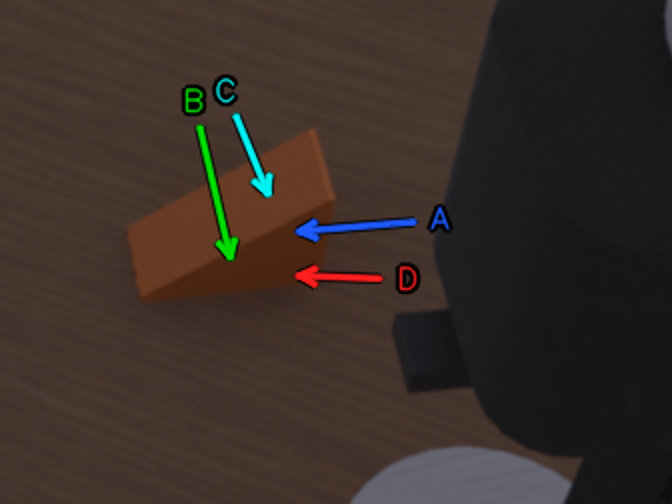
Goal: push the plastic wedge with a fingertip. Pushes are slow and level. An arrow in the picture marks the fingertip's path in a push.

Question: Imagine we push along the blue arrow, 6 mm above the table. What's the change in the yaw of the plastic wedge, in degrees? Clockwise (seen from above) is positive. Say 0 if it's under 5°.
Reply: 0
